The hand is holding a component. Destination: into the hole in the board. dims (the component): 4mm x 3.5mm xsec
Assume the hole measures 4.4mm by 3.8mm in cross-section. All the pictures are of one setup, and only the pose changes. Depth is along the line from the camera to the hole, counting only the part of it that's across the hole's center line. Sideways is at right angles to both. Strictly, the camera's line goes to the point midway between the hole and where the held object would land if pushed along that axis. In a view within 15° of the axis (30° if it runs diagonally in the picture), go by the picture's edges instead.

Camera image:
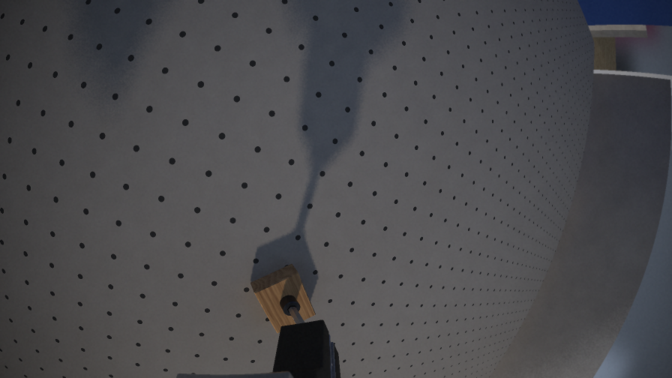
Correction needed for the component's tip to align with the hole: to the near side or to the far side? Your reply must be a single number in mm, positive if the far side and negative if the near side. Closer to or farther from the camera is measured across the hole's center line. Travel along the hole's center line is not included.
0.0

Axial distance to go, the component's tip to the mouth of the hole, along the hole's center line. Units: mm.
0.2 mm

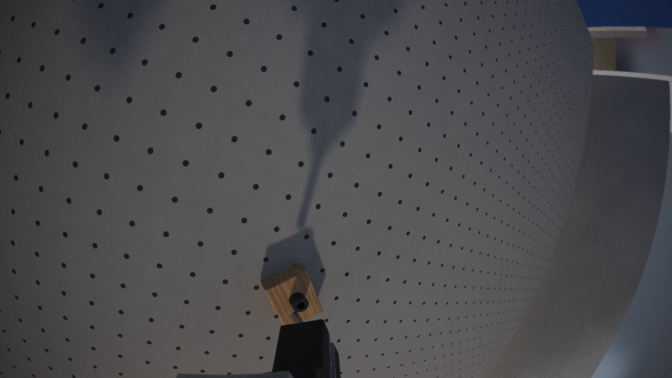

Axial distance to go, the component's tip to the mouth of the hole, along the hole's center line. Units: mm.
3.1 mm

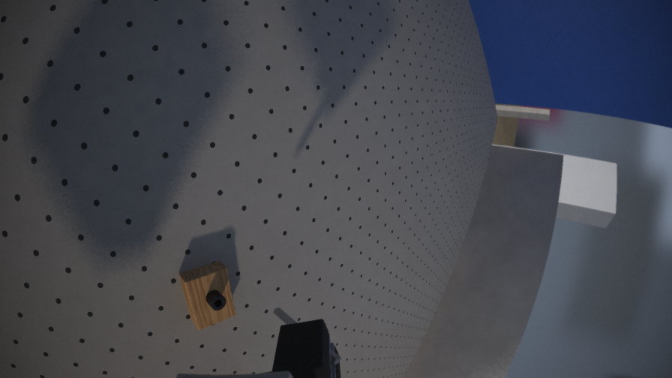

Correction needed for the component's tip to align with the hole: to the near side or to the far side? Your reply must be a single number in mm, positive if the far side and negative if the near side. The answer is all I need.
-9.5

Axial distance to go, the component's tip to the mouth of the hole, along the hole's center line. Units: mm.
20.3 mm

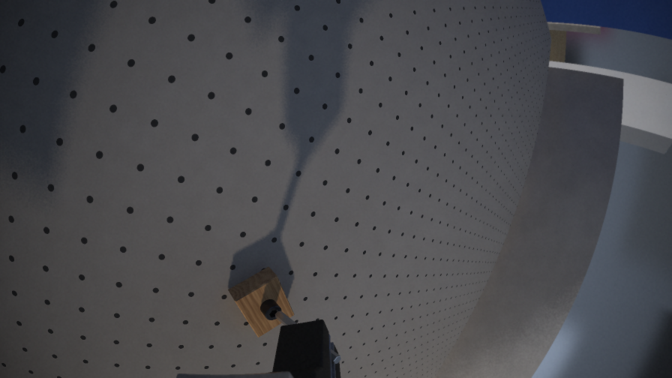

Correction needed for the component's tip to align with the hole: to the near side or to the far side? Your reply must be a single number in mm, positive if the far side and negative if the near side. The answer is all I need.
-0.6

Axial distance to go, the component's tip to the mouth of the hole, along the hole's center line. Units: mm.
1.2 mm

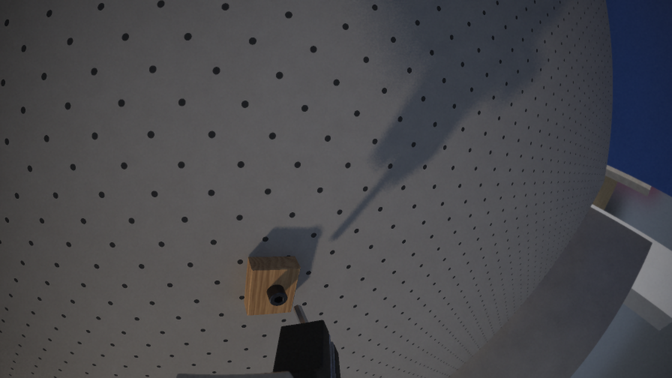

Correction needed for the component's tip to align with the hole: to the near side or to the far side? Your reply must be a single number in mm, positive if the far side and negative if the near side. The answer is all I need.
-7.9

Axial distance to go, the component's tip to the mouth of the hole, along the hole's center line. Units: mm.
1.3 mm

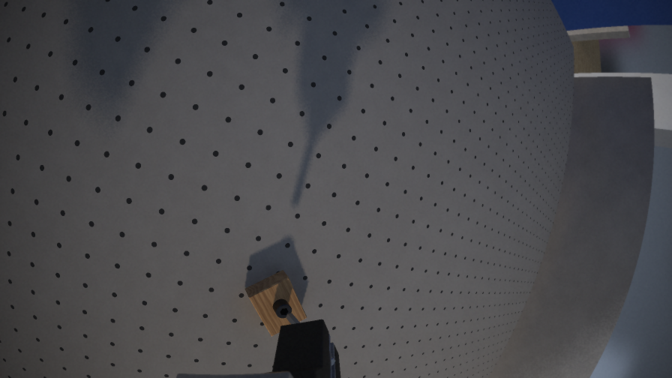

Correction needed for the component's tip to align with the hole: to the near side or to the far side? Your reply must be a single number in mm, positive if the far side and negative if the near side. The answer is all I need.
+2.8

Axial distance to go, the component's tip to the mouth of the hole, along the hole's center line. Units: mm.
8.5 mm

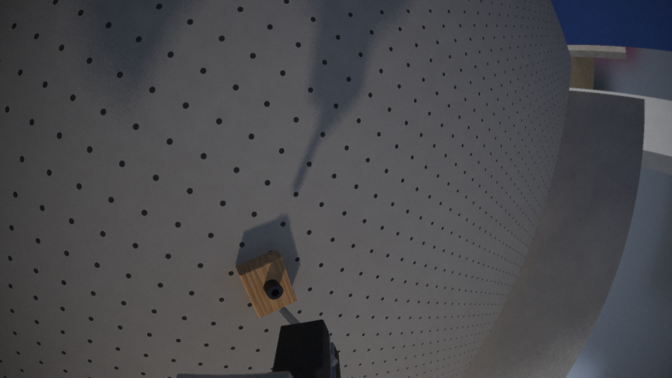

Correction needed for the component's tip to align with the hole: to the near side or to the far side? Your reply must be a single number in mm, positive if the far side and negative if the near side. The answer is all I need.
-2.7

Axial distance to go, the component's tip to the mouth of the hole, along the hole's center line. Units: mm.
9.7 mm

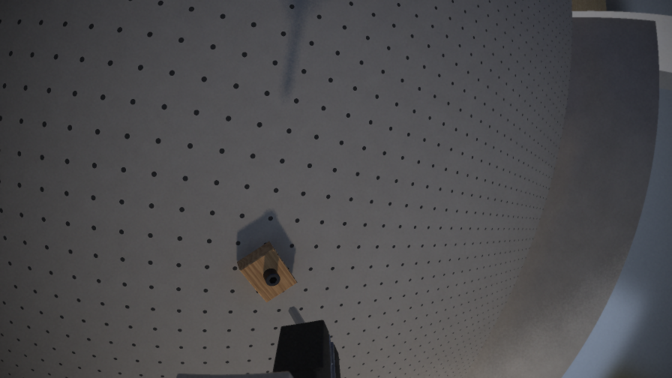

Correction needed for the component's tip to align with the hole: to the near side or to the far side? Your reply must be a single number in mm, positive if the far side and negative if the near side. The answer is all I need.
+1.9

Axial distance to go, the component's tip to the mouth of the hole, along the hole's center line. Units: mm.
28.1 mm
